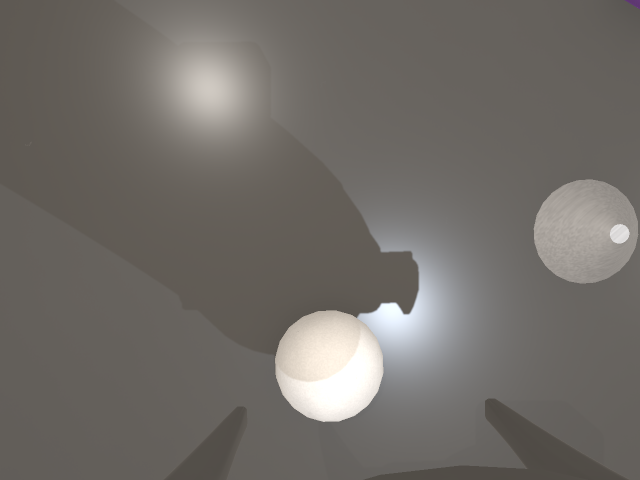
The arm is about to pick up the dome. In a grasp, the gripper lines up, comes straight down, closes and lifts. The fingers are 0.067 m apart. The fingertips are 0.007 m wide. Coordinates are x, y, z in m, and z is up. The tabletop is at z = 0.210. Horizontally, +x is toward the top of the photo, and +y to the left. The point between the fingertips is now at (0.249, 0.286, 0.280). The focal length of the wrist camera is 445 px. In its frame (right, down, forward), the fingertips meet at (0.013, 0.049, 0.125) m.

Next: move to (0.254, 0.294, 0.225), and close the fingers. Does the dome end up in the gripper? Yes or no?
No

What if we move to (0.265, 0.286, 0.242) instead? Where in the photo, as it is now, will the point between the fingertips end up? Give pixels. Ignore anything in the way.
(356, 324)

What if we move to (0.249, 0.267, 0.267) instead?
(423, 394)

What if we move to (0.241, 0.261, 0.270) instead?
(445, 423)

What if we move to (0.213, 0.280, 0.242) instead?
(372, 460)

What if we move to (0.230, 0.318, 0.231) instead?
(273, 403)
